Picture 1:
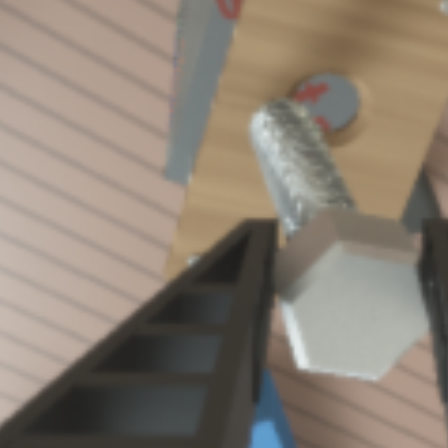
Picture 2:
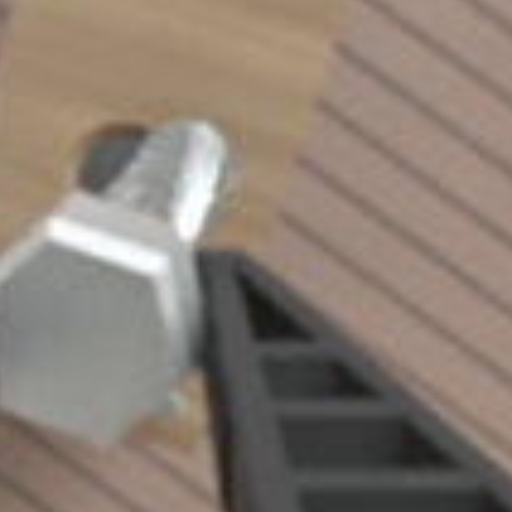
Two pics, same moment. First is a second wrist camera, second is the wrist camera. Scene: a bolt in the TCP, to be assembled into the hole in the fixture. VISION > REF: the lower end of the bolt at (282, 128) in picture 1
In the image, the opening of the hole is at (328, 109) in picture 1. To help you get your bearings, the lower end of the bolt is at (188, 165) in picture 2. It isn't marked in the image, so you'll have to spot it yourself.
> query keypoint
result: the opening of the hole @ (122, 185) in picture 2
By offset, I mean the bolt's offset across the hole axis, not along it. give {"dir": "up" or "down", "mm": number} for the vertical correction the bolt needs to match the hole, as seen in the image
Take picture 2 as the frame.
{"dir": "down", "mm": 2.8}
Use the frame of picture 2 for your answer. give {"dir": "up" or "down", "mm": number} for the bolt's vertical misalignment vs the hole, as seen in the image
{"dir": "up", "mm": 2.8}
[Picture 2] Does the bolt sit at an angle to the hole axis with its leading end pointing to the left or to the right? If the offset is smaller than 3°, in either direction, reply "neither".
Right
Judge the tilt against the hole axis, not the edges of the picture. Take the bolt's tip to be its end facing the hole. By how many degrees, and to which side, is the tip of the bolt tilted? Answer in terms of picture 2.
6° to the right
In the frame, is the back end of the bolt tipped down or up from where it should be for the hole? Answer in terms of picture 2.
down
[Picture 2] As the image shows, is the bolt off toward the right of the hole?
Yes
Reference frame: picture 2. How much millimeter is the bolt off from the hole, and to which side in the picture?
8.4 mm to the right
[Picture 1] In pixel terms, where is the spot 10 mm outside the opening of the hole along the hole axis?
(332, 135)
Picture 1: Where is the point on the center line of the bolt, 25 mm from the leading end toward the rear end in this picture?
(305, 183)
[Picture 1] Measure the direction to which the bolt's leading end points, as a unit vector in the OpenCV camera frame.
[-0.20, -0.36, 0.91]
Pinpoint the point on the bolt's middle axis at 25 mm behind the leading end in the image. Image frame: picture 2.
(155, 215)
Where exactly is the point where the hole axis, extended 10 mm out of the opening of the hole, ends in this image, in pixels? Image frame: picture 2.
(115, 195)
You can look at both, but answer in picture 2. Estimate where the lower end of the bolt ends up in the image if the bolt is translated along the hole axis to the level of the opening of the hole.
(188, 164)
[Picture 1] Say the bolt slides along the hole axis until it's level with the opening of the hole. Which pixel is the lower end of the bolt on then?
(281, 125)
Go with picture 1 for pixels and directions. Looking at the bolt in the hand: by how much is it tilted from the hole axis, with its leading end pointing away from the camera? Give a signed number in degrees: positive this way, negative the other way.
6
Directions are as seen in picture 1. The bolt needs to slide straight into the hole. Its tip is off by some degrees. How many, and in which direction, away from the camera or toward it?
6 degrees, away from the camera.
